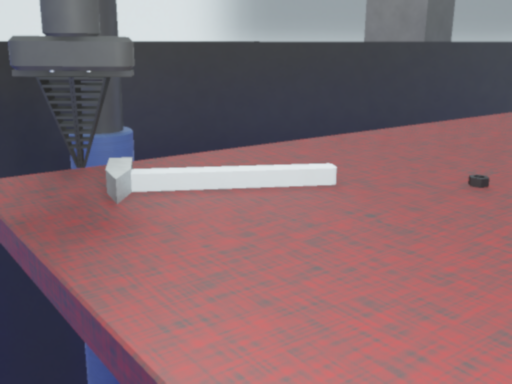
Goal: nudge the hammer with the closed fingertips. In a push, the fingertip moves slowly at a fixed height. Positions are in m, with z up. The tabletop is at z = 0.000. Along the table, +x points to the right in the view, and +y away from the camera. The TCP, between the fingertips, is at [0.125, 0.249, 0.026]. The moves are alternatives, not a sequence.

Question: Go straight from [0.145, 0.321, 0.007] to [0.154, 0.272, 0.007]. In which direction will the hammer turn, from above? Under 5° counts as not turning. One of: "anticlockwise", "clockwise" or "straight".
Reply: anticlockwise

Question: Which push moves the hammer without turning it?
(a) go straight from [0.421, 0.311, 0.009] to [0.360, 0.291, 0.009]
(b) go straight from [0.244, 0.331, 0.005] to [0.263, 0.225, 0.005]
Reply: (a)

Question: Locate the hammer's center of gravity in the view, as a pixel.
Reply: [135, 177]

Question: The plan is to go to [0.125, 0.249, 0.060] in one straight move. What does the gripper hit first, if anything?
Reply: Nothing

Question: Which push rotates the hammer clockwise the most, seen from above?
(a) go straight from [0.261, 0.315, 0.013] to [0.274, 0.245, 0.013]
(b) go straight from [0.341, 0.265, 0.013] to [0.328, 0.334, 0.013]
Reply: (a)
